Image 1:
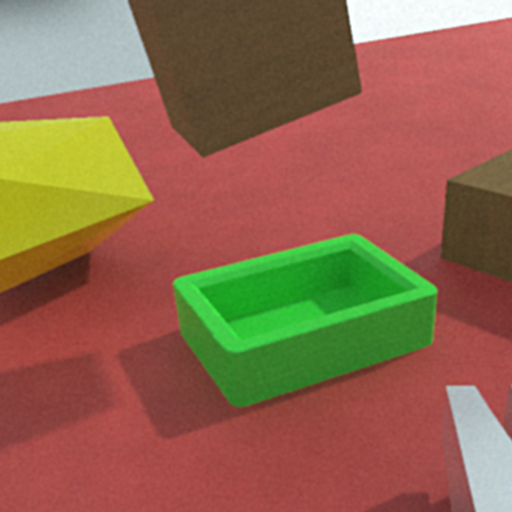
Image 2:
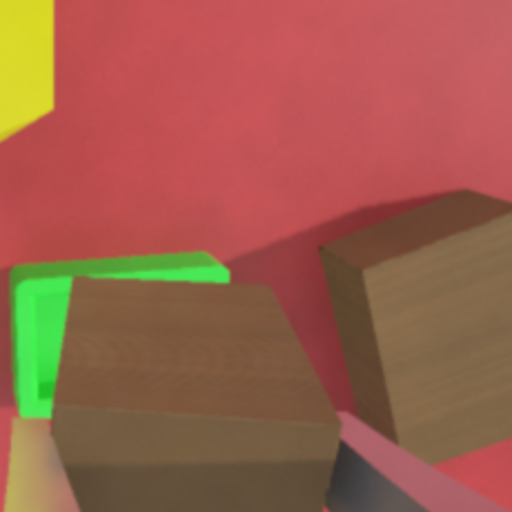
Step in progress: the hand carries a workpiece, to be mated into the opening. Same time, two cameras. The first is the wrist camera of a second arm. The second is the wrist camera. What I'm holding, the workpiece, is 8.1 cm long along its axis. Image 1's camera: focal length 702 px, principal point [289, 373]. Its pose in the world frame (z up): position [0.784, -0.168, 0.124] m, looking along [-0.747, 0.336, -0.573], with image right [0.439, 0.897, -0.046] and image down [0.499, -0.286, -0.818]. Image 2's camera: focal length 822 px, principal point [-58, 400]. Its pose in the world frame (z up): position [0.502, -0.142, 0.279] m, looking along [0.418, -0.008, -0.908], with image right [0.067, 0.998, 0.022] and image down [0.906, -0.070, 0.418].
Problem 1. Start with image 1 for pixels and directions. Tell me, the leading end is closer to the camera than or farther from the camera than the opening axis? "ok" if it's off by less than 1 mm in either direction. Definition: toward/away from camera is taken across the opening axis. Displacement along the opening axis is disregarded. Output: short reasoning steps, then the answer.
Image 1: leading end at [263, 111], opening at [301, 284]
Image 2: leading end at [162, 334], opening at [120, 346]
Let g be the gap along the axis, d the offset away from image 1's camera, and s the offset to the right in image 1
s ≈ -8.7 mm
In image 1 it looks 52.1 mm out along the axis: 0.88 g + 0.47 d + 0.01 s = 52.1
In image 2 it looks 11.3 mm across the axis (right is positive): 0.81 d + 0.58 s = 11.3
Solving: g = 48.5 mm, d = 20.2 mm
Answer: Farther
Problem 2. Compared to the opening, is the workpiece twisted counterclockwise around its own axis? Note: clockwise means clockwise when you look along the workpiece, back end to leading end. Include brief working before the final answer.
Across its leading end, its midline runs from [187, 142] to [337, 82]
Matched to the opening, that would run from [189, 143] to [334, 81]
So it's rolled about 3° clockwise
Answer: No
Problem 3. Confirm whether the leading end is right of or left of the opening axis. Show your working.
Leading end at [263, 111], opening at [301, 284]
Gap along the axis ≈ 48.3 mm
Pushed straight in, it lands at [273, 258]
Its miss has a component of 26.6 px left
Scale that way ≈ 3.05 px/mm
Offset = 26.6 / 3.05 = 8.7 mm
Answer: Left
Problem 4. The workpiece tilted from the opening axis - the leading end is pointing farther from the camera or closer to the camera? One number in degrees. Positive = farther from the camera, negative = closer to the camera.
6
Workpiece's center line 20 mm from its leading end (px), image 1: [246, 42]
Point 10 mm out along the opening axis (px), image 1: [300, 255]
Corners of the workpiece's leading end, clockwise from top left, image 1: [173, 128], [316, 71], [360, 93], [203, 157]
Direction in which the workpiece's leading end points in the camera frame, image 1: [0.23, 0.73, 0.64]
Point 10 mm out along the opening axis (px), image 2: [127, 357]
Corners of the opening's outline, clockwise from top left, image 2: [36, 299], [208, 287], [200, 390], [38, 402]
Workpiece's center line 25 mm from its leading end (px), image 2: [167, 371]
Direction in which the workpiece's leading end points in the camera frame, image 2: [0.19, -0.43, 0.88]
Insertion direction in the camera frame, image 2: [-0.02, -0.42, 0.91]
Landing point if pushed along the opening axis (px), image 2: [123, 283]
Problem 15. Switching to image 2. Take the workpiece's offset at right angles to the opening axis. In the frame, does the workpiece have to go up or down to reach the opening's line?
It has to go down in the frame.
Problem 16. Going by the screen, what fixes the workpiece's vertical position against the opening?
Bring it lower
